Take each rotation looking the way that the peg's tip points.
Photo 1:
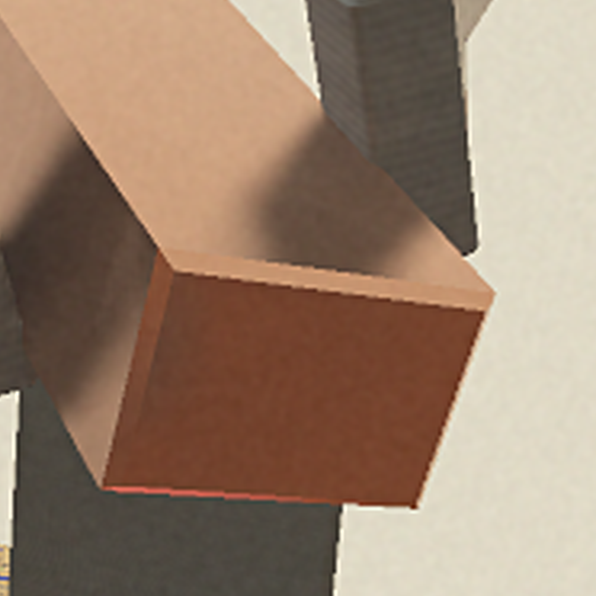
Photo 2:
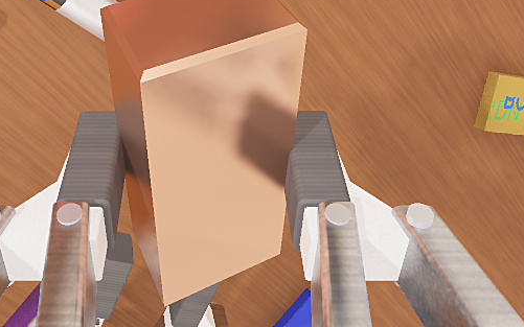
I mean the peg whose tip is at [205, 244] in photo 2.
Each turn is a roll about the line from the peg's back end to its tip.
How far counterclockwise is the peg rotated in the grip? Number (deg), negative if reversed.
25
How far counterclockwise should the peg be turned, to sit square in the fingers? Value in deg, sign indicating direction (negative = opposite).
-25
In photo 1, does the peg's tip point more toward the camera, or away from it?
Toward
